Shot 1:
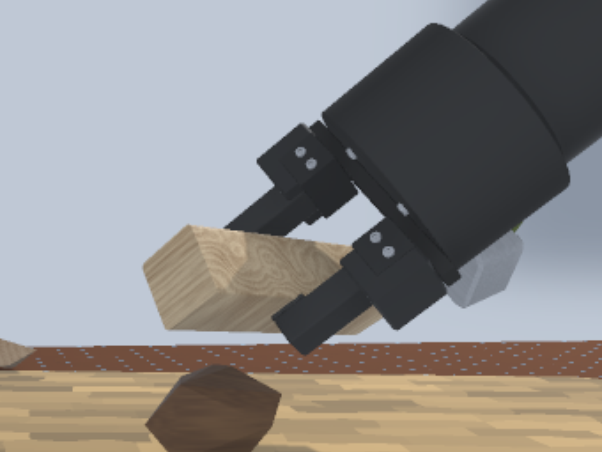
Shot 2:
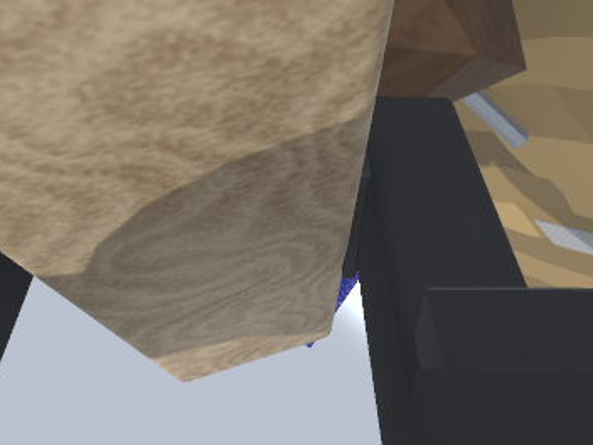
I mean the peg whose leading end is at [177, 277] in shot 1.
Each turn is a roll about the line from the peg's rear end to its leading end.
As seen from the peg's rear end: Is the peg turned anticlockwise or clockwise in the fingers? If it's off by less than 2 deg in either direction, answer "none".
Anticlockwise
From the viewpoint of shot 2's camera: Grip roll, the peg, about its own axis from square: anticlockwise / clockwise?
Anticlockwise
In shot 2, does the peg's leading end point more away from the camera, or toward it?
Away
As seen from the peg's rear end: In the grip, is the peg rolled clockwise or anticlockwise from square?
Anticlockwise
